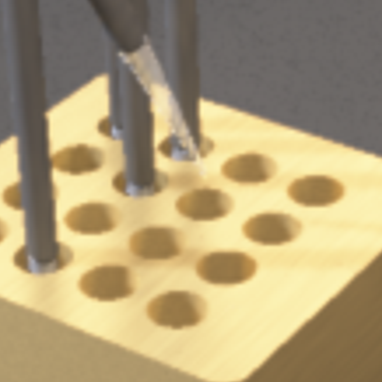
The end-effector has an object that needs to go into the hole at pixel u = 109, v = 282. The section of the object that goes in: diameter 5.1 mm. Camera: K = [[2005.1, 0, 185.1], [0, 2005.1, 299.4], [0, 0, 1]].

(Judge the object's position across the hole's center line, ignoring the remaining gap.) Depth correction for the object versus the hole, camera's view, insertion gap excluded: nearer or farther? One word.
nearer

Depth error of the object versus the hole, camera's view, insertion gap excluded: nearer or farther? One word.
farther

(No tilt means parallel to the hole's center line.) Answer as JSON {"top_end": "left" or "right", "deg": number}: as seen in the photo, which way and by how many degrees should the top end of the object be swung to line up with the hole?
{"top_end": "right", "deg": 21}

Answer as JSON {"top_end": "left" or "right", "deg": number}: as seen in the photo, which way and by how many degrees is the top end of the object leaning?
{"top_end": "left", "deg": 21}

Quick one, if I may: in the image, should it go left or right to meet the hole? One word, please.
left

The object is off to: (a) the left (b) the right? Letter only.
b

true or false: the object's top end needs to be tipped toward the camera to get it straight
false

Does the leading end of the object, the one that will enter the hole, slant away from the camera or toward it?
away
